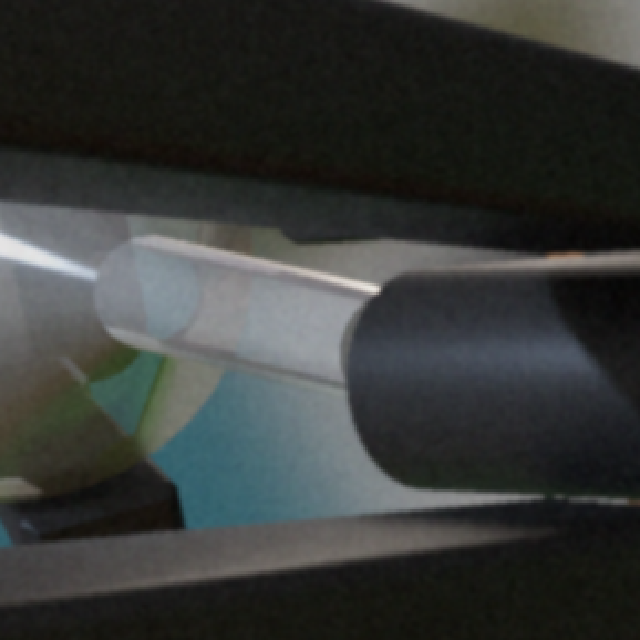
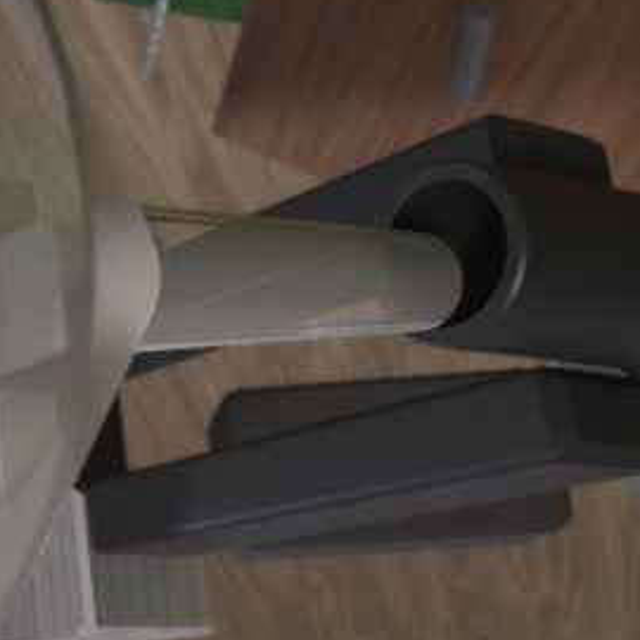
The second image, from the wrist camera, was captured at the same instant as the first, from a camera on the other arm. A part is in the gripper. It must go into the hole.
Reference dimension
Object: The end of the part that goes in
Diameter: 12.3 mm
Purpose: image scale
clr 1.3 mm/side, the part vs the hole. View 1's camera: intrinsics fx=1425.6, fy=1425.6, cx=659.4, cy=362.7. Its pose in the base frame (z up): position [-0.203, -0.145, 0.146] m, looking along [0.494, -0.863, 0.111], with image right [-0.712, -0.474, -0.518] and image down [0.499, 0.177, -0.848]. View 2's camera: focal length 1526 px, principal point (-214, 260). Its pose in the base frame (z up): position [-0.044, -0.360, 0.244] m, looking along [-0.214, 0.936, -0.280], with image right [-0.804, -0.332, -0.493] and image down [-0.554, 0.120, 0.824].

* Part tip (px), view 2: (414, 281)

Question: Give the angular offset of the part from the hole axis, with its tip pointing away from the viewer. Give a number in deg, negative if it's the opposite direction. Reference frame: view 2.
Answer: 14

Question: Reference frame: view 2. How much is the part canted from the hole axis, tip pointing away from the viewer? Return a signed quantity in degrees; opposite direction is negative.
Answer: 14
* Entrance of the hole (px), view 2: (442, 252)
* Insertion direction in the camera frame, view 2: [0.90, 0.11, 0.42]

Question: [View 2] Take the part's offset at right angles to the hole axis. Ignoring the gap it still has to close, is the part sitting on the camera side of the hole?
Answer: No

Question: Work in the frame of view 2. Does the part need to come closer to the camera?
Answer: Yes.

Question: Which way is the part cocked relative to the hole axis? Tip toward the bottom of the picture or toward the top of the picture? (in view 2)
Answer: Up

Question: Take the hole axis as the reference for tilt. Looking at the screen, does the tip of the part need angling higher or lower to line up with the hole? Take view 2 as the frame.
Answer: Lower
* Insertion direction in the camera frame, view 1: [0.82, -0.02, -0.58]
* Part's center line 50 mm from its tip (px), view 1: (145, 291)
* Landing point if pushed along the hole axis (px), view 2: (426, 283)
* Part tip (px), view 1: (391, 350)
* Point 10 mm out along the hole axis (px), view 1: (345, 380)
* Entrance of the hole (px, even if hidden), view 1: (427, 379)
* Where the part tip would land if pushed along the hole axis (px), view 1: (405, 350)
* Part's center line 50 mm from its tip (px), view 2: (84, 276)
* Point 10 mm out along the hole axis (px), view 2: (368, 241)
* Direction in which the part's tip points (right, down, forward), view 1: [0.68, 0.14, -0.72]
